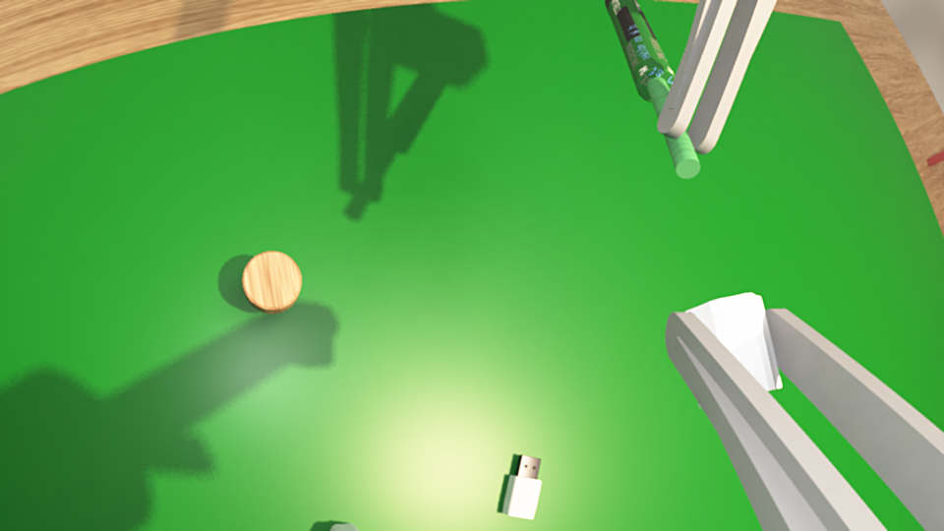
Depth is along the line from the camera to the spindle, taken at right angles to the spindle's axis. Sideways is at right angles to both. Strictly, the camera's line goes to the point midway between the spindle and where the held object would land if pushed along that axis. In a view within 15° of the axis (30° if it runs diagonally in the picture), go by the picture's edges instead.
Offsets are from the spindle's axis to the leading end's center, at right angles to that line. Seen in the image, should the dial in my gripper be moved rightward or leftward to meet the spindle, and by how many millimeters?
Rightward, 3 mm
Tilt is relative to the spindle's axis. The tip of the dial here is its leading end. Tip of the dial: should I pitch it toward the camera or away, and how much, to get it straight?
Away, 24°
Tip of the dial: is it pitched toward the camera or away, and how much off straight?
Toward, 24°
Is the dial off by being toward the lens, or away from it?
Away from the lens, 2 mm.
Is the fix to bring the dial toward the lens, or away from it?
Toward the lens, 2 mm.
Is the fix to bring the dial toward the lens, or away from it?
Toward the lens, 2 mm.
